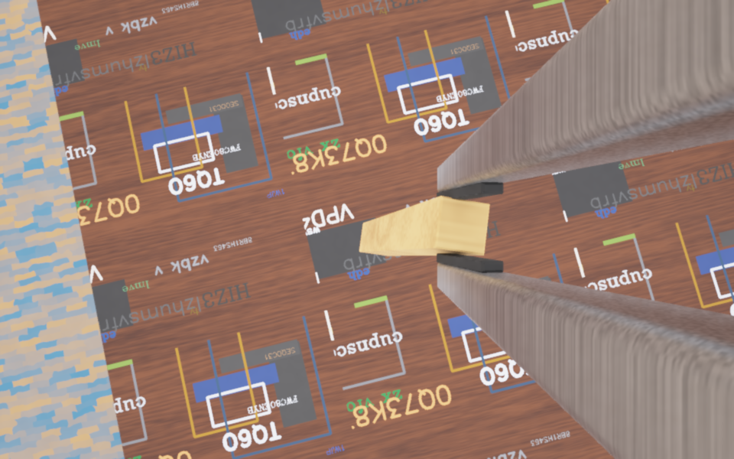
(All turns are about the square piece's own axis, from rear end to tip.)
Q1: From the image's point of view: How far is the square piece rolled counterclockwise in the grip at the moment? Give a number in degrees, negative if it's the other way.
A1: -9
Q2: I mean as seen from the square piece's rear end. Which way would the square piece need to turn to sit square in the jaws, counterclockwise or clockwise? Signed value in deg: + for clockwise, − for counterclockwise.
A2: -9
